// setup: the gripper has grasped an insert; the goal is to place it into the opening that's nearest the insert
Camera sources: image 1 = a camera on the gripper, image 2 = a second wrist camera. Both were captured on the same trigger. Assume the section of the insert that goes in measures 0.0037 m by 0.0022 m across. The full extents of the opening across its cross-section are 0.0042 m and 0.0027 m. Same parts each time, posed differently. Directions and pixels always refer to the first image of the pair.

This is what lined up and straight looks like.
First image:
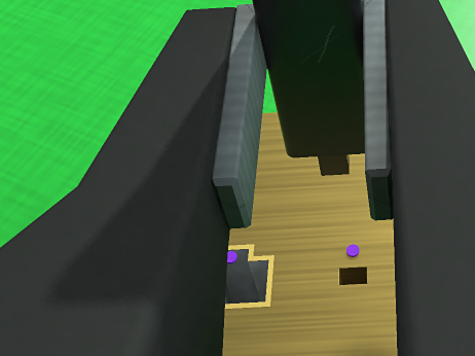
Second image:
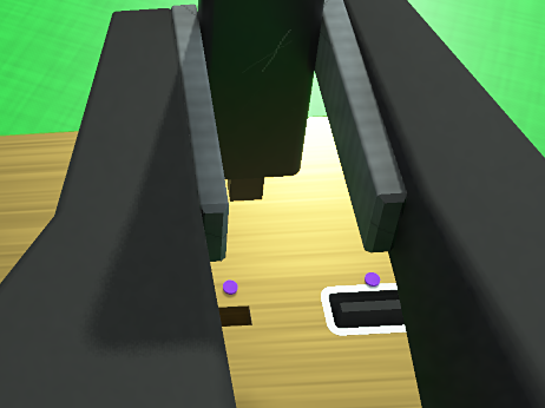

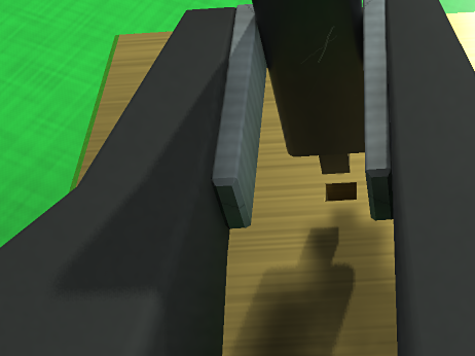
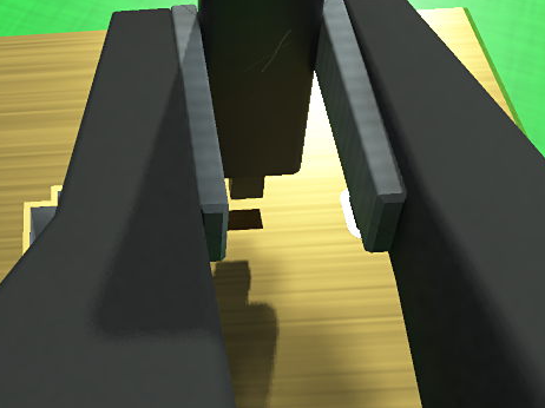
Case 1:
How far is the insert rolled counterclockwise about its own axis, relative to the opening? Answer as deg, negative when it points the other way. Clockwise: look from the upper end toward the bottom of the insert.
0

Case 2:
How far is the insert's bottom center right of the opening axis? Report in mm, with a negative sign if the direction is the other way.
0.0

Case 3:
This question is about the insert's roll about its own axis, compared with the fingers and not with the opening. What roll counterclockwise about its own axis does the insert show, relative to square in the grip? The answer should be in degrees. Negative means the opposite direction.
0
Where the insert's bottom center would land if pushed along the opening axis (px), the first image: (340,191)
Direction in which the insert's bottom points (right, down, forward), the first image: [0.07, 0.72, 0.69]

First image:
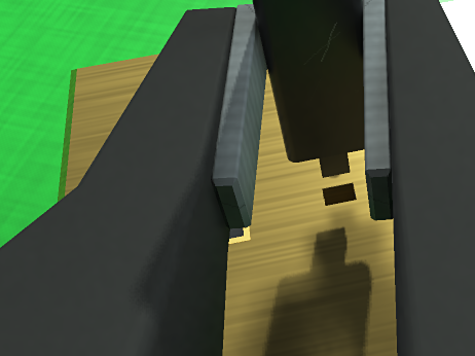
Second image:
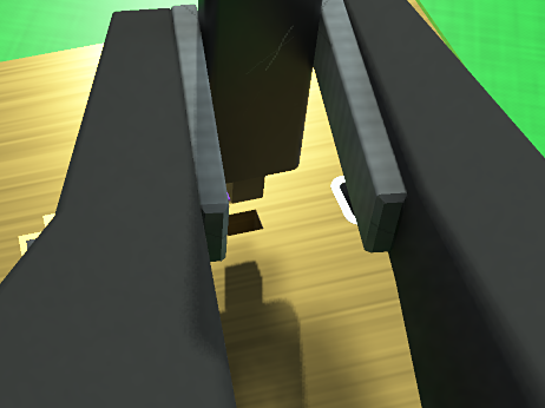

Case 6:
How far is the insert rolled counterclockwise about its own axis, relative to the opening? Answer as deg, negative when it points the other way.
0

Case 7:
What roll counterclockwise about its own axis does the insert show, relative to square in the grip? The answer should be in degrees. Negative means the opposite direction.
10

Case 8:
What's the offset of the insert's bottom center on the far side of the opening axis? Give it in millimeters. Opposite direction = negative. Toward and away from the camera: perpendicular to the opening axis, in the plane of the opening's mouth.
0.1
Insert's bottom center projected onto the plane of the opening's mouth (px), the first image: (339,193)
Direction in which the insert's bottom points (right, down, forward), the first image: [0.06, 0.73, 0.68]

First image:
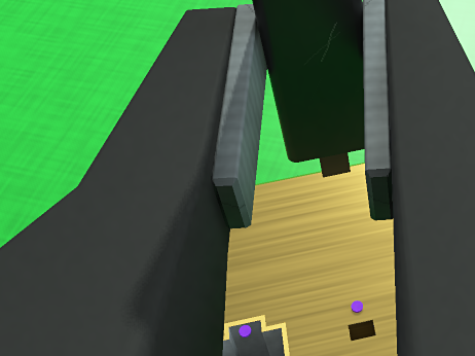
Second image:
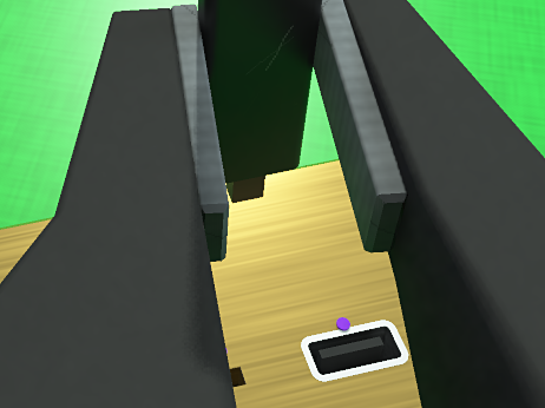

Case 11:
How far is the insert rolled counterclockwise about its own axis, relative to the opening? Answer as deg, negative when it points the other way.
0

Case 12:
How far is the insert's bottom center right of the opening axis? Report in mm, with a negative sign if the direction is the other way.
0.0

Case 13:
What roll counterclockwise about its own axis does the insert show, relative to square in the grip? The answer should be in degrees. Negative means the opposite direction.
10

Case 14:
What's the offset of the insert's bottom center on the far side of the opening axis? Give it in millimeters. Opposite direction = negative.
-0.1
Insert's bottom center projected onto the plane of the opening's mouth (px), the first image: (361,330)
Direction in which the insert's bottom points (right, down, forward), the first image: [0.07, 0.72, 0.69]
